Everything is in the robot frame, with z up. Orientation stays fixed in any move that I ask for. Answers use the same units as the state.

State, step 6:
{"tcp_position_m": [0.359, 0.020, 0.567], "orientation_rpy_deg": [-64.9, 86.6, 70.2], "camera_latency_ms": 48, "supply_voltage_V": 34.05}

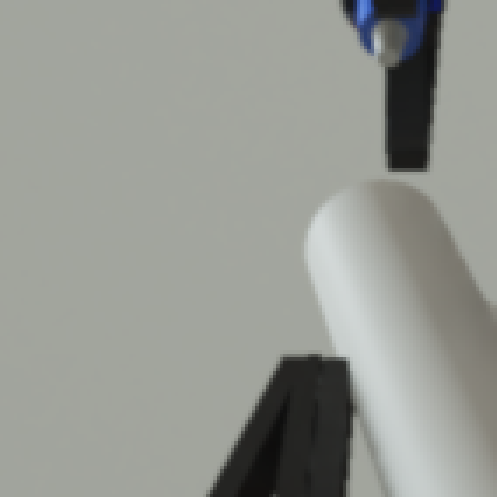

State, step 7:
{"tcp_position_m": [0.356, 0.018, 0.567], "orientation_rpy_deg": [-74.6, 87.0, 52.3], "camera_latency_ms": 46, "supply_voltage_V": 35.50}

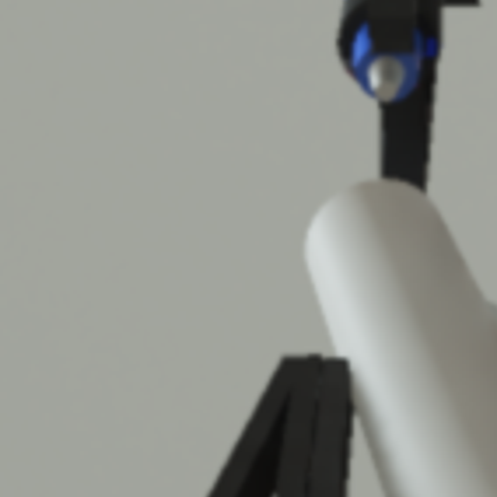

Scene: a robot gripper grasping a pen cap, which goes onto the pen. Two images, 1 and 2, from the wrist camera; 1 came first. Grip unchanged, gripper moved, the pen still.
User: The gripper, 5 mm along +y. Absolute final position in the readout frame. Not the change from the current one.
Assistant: [0.356, 0.023, 0.567]
